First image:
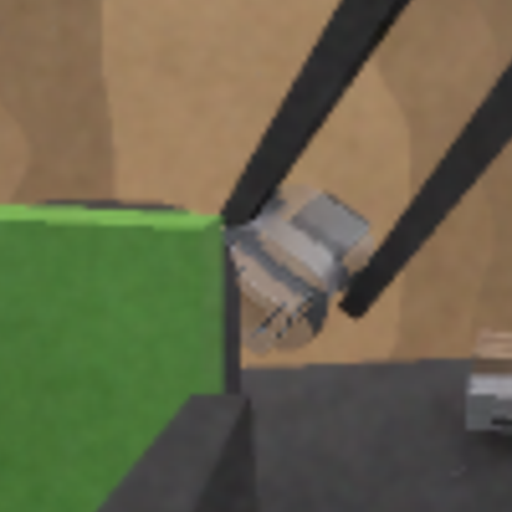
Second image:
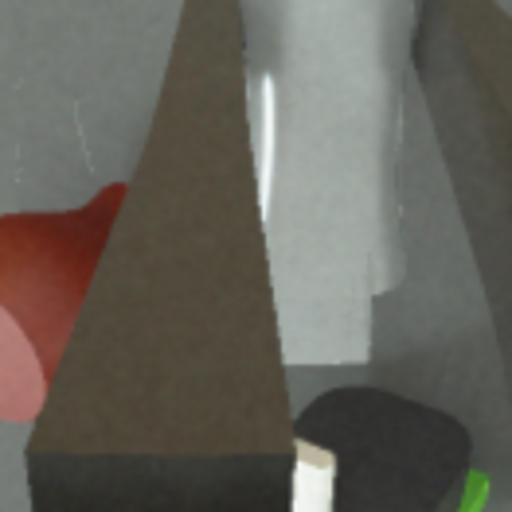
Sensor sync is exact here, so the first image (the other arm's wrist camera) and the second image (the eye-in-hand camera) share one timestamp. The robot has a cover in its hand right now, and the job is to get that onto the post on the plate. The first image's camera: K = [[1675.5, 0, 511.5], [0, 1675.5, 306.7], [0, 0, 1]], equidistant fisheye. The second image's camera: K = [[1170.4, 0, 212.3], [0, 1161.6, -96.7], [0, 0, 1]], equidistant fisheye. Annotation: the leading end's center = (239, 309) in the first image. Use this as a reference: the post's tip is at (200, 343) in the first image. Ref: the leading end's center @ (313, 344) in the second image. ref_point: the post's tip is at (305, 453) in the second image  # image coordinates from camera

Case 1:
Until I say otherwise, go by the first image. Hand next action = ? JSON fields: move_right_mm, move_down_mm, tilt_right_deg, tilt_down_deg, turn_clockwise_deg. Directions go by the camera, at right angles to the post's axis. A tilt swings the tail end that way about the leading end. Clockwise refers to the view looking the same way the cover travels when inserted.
{"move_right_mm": -0.1, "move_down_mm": -0.1, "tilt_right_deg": 0, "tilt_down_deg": 0, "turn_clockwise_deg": 34}
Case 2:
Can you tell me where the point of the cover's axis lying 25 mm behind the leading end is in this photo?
(276, 274)
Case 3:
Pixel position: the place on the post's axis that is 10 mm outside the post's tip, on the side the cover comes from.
(218, 326)
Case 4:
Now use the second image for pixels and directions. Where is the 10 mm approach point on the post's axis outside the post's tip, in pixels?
(308, 405)
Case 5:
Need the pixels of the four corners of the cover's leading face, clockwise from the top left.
(259, 325), (361, 322), (369, 363), (261, 367)
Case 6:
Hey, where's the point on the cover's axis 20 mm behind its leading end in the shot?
(319, 226)
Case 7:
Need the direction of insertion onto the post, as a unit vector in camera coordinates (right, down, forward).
[0.00, 0.95, 0.31]
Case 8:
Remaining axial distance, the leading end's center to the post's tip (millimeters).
21.6 mm
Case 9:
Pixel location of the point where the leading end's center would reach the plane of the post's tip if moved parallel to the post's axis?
(306, 453)
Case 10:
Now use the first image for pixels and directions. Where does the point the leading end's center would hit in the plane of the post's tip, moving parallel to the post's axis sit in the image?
(200, 344)
